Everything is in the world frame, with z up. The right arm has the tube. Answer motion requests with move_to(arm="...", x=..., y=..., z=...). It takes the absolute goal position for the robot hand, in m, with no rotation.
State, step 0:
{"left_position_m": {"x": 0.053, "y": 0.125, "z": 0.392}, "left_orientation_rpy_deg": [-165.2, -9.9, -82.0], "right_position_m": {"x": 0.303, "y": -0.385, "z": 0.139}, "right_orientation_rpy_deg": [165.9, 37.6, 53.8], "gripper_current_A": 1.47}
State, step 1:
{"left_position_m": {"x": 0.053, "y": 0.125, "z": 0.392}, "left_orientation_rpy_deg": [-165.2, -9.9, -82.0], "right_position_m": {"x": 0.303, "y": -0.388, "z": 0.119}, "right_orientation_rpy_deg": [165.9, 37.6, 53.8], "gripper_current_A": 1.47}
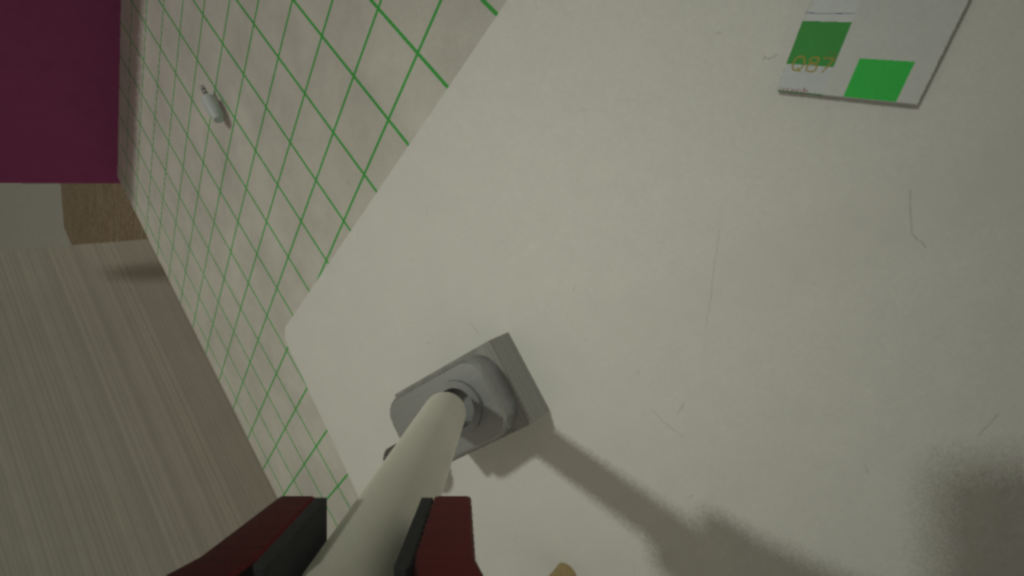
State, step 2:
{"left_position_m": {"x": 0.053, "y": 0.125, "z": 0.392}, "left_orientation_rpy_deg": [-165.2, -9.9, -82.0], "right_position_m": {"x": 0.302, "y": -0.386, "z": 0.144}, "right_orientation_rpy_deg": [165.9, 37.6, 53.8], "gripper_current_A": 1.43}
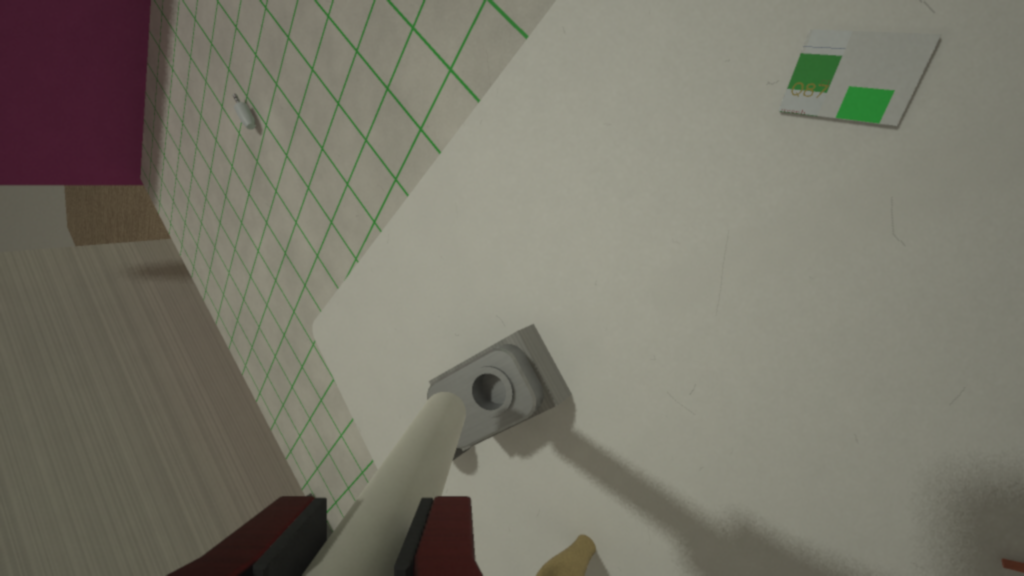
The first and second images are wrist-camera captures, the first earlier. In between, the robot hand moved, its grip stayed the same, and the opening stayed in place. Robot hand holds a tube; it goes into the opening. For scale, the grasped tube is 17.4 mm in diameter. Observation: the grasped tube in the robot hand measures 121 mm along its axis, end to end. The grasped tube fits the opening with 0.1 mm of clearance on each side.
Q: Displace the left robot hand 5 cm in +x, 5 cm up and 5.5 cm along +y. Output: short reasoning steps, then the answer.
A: Now at {"x": 0.053, "y": 0.125, "z": 0.392}
Move by {"x": 0.050, "y": 0.055, "z": 0.050}
x: 0.053 + 0.050 = 0.103
y: 0.125 + 0.055 = 0.180
z: 0.392 + 0.050 = 0.442
Answer: move_to(arm="left", x=0.103, y=0.180, z=0.442)

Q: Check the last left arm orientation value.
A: [-165.2, -9.9, -82.0]
